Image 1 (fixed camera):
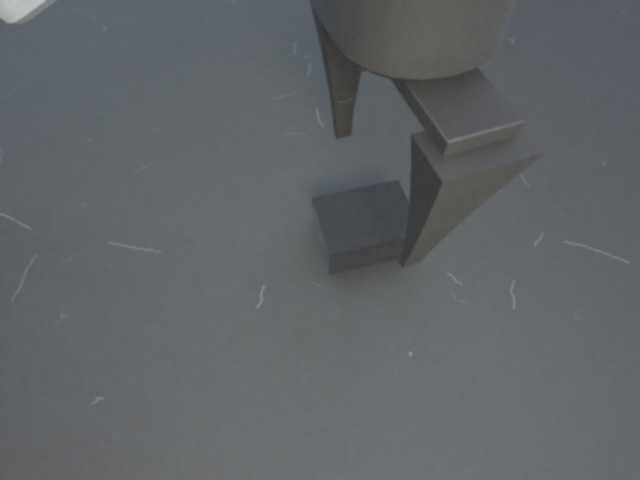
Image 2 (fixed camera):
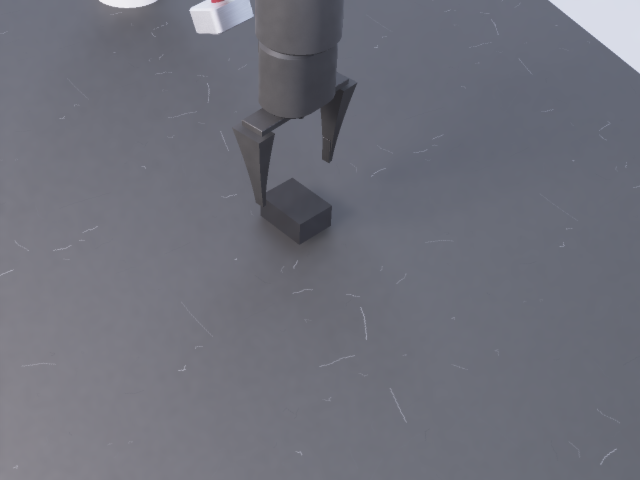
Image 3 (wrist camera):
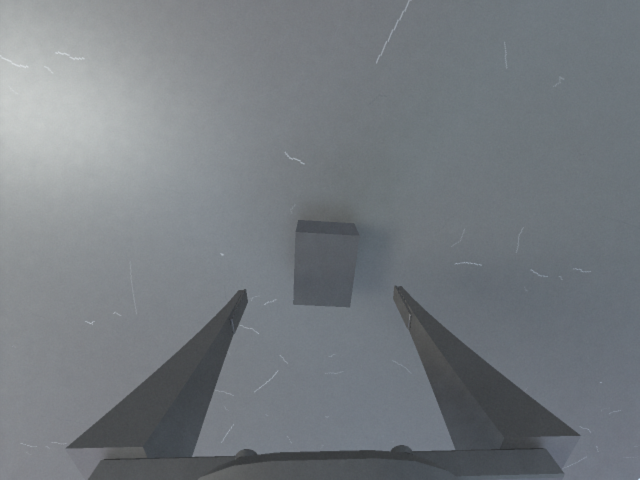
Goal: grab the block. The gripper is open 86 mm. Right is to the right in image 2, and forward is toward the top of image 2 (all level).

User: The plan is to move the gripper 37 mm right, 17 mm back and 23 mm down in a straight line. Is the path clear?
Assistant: Yes.
